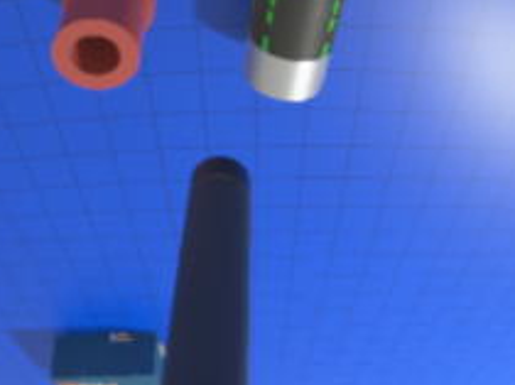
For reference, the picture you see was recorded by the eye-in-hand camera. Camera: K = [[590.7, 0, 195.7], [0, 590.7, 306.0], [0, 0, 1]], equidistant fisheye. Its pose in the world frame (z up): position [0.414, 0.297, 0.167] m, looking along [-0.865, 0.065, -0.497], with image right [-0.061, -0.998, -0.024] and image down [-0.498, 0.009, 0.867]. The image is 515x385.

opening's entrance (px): [95, 55]
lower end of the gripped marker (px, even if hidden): [220, 179]
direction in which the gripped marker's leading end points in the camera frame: [0.07, -0.70, 0.71]
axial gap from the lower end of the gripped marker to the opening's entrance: 40.8 mm
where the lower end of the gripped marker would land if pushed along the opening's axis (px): [220, 69]

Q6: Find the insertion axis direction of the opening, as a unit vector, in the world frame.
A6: [0.00, 0.00, -1.00]

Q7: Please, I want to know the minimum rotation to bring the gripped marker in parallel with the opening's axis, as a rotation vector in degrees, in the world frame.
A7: [2, -16, 0]

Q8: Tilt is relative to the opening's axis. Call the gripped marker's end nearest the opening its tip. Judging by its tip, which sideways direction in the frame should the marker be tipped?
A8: Left

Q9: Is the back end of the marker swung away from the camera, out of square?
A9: No

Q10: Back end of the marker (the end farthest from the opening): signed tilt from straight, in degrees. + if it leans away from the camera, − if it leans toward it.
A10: -15.0°

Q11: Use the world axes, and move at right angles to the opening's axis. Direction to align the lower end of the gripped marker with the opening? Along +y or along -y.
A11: +y
